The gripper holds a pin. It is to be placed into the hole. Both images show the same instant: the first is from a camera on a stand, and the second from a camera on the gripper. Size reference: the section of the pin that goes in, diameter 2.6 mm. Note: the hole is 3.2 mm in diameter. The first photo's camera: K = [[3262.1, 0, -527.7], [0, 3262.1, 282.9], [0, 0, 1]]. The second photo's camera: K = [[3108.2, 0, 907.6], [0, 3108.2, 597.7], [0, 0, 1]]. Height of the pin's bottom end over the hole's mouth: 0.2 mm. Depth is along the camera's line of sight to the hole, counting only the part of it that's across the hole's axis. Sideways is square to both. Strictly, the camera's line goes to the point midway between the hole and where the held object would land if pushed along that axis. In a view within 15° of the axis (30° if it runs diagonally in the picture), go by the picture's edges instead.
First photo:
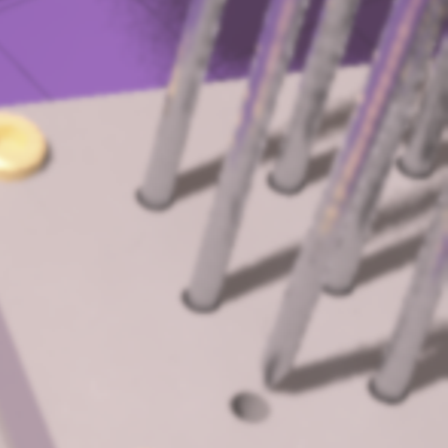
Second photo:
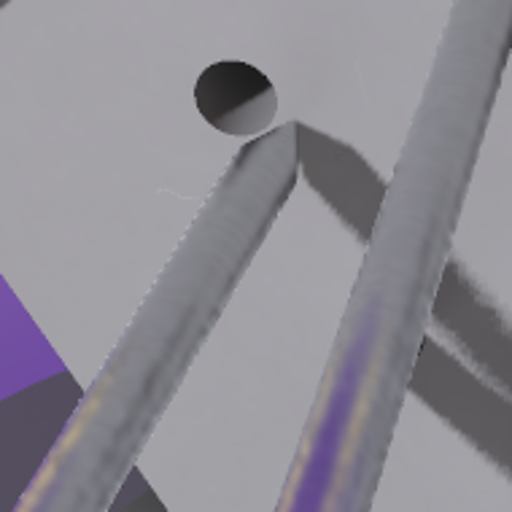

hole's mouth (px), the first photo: [250, 407]
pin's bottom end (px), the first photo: [265, 388]
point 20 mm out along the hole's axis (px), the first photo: [306, 234]
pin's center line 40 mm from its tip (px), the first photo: [393, 59]
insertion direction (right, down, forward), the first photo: [-0.03, 0.67, 0.74]
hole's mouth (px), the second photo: [236, 98]
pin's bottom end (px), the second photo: [292, 124]
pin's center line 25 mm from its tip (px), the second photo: [81, 475]
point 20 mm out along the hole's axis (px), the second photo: [116, 358]
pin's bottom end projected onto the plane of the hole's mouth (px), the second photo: [293, 122]
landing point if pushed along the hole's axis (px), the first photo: [265, 390]
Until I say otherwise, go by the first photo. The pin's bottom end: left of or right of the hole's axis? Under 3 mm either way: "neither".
neither
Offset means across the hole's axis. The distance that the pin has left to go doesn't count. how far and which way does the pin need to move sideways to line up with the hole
0.7 mm left
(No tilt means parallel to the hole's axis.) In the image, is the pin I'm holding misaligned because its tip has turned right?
No
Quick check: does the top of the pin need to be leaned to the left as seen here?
Yes.
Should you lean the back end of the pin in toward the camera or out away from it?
away
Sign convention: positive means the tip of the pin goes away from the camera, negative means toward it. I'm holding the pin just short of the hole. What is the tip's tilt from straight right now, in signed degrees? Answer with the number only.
5
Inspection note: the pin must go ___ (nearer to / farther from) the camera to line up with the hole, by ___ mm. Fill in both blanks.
Nearer to, 2.3 mm
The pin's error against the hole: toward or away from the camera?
Away
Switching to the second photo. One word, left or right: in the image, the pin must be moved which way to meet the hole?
left
